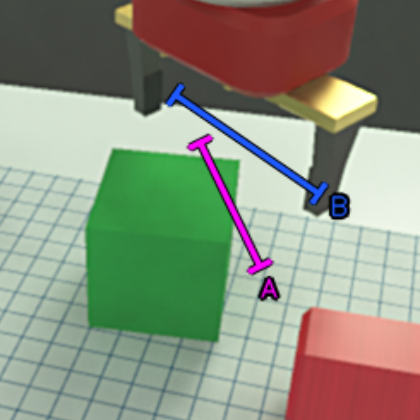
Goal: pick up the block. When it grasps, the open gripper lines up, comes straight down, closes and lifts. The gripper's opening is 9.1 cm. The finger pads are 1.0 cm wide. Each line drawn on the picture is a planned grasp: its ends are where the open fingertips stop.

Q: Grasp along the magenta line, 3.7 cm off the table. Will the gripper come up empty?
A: Yes.
